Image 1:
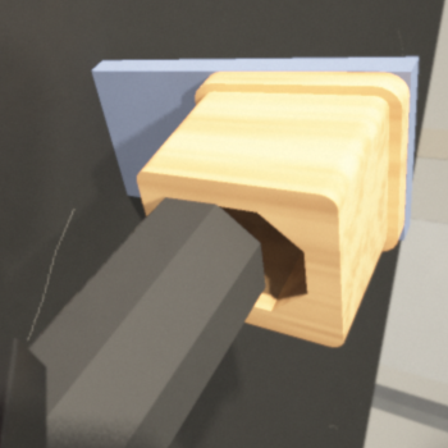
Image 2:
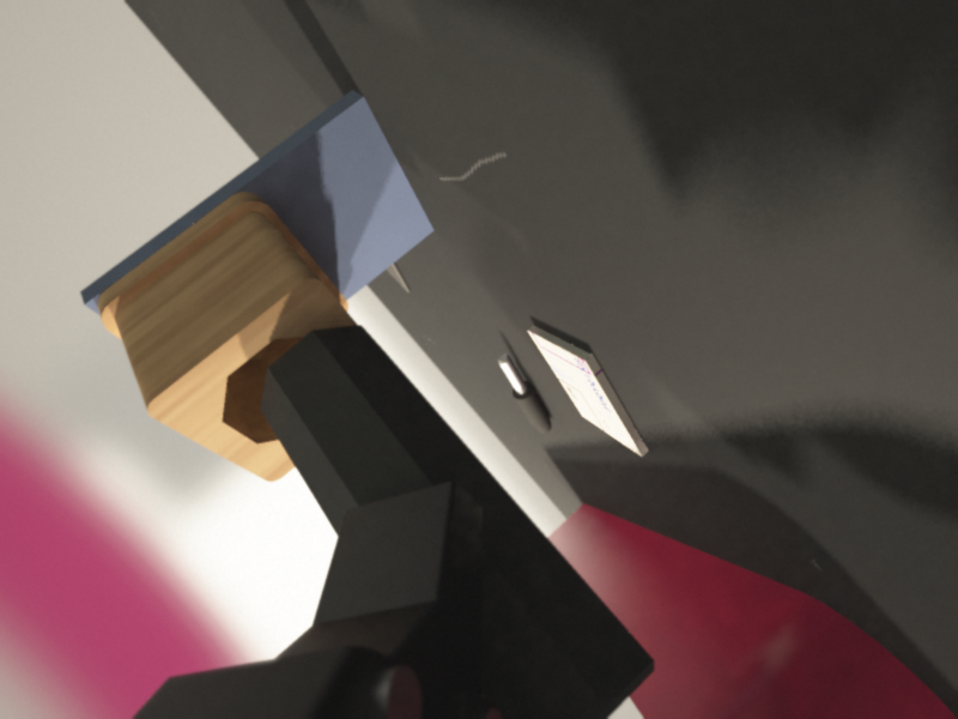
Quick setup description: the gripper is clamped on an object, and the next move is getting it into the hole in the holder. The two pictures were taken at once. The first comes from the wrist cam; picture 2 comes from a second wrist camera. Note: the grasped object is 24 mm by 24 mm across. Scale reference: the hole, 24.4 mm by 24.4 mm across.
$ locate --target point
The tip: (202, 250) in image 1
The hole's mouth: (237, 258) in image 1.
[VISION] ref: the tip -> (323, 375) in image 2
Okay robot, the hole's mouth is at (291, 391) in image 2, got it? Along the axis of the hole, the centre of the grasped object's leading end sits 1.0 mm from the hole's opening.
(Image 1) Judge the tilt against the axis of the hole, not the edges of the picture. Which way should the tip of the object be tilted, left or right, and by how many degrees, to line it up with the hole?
Left, 2 degrees
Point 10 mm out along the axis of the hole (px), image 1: (214, 296)

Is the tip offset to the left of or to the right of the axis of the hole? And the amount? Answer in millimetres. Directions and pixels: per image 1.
Left, 6 mm

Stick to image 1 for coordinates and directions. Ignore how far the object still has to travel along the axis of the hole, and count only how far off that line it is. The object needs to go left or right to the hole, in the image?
Right
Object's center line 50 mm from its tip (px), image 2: (480, 587)

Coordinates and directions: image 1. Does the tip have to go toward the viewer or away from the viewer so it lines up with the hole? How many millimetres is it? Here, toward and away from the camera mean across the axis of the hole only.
Toward, 2 mm

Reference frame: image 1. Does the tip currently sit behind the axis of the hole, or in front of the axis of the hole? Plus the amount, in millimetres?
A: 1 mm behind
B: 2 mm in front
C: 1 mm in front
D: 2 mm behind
D
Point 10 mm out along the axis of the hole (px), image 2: (312, 423)
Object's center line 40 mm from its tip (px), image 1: (82, 408)
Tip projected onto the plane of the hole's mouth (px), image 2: (321, 372)
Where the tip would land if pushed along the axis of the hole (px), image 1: (204, 247)

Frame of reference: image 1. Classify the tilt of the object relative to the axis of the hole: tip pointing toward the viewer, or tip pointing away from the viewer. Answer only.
Away

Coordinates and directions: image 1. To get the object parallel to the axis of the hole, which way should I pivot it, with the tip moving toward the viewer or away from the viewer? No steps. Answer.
Toward
